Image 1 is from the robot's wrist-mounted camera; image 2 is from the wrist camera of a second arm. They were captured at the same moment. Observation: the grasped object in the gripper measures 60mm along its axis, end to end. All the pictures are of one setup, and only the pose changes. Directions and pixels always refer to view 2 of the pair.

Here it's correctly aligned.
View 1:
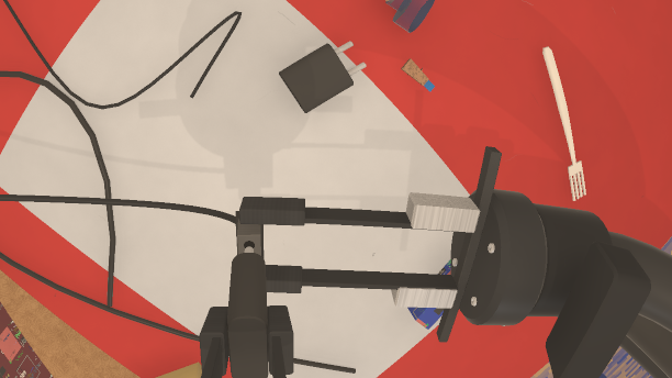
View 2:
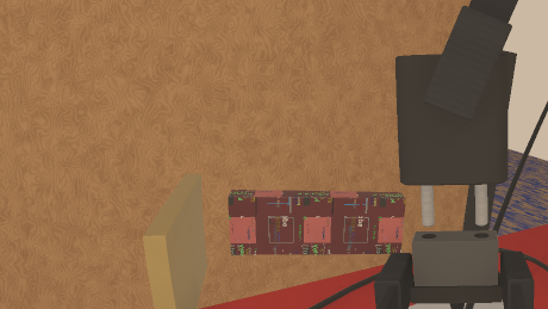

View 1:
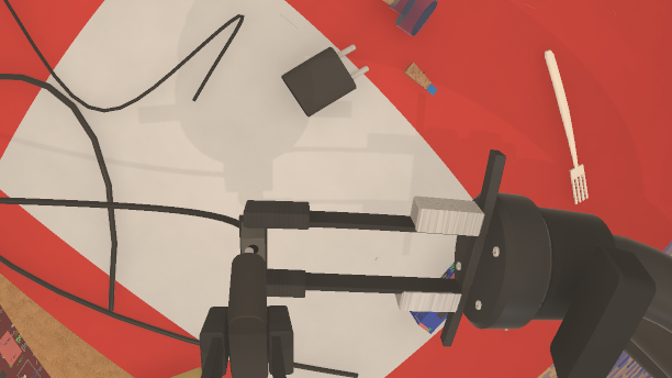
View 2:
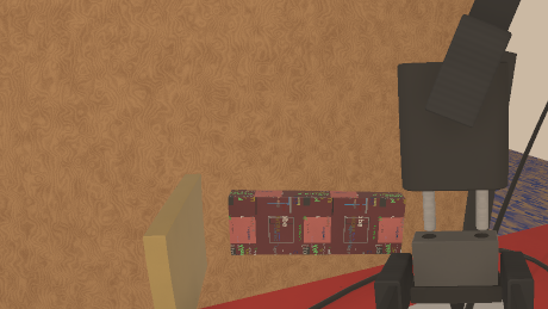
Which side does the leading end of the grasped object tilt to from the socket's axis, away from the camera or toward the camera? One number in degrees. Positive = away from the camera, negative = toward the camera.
0
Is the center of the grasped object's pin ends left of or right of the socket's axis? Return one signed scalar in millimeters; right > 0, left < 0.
+0.4
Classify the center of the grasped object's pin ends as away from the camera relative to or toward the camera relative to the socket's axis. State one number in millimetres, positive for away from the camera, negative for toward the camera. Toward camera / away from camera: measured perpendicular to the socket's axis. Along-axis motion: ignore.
+1.9
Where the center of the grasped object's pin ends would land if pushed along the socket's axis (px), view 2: x=456, y=234
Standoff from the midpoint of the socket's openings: 1.8 mm

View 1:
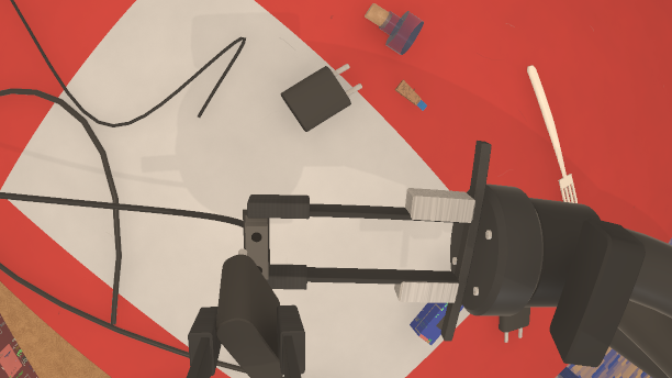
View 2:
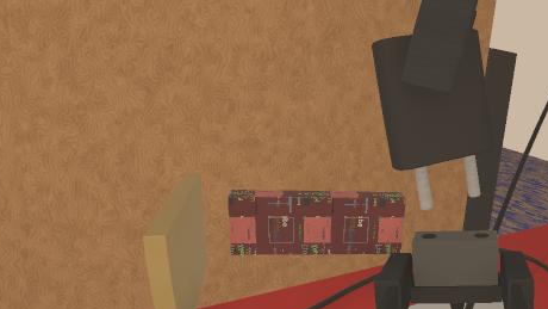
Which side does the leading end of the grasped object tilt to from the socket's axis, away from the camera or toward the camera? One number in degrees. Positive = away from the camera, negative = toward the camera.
-1
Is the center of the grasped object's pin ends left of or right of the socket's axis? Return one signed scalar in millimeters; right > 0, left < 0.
-1.0
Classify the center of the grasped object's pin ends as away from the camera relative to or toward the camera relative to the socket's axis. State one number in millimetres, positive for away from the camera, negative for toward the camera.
+2.5
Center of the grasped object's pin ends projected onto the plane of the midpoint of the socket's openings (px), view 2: x=452, y=233
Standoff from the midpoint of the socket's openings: 11.8 mm

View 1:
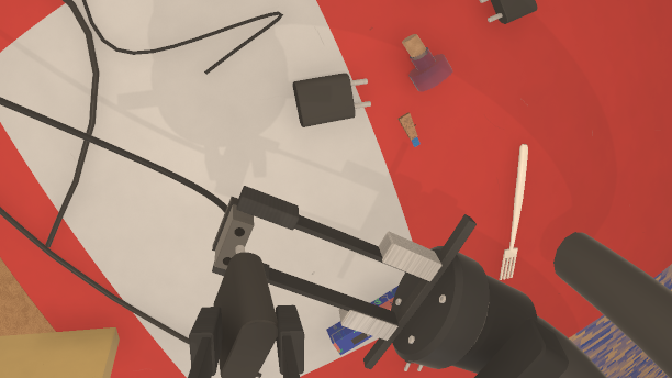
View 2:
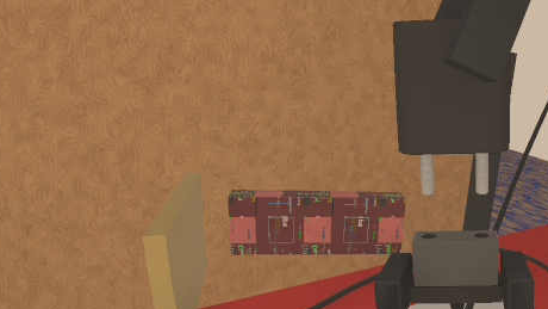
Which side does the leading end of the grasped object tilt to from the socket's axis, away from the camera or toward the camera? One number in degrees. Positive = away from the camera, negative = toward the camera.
+6
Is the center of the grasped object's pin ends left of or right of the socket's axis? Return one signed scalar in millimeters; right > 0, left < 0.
+0.3
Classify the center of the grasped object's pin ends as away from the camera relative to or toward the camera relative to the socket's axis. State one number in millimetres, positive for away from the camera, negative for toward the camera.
0.0
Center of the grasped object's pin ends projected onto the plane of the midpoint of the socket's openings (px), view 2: x=456, y=235
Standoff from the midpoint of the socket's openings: 15.8 mm

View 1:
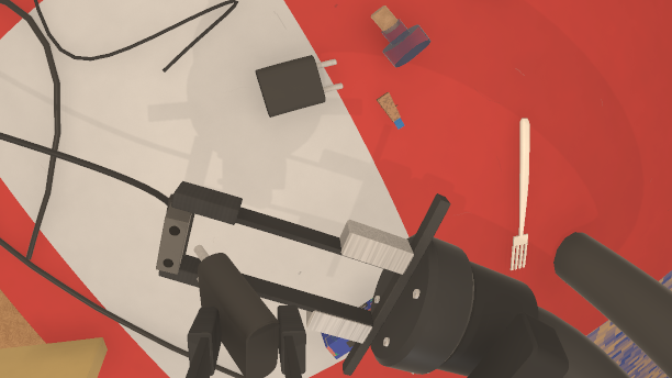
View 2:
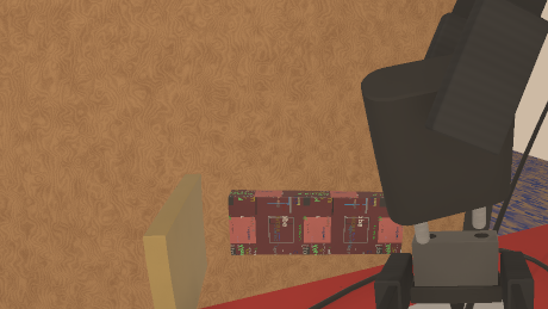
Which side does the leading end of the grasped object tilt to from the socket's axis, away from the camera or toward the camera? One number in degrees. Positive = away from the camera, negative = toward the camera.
+31
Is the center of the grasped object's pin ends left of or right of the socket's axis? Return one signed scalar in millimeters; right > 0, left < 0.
-1.3
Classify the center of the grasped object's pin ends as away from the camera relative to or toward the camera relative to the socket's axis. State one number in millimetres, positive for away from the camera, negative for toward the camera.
-15.0
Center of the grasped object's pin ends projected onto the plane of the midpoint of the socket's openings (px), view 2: x=452, y=251
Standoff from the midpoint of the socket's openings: 6.8 mm

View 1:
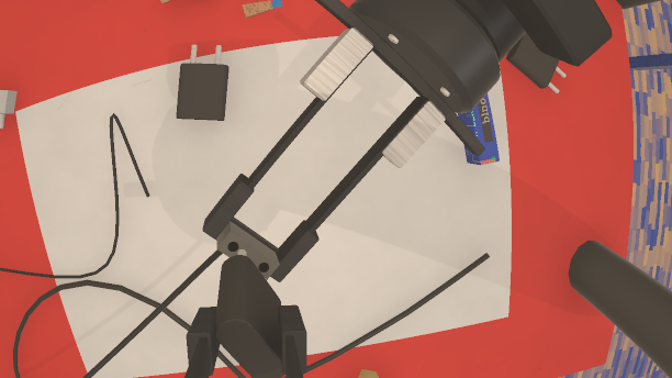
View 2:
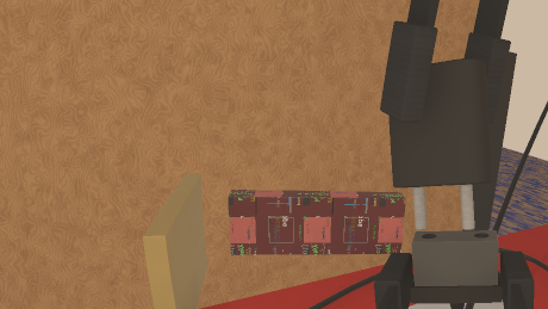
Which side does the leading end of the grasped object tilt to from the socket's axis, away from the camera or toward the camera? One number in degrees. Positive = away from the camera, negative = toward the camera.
-12
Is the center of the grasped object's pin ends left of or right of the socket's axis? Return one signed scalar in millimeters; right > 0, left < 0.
-3.8
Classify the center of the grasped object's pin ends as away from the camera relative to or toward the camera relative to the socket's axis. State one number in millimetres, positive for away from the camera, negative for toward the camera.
+2.6
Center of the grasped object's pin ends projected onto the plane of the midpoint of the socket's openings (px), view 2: x=444, y=233
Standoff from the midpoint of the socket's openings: 1.6 mm
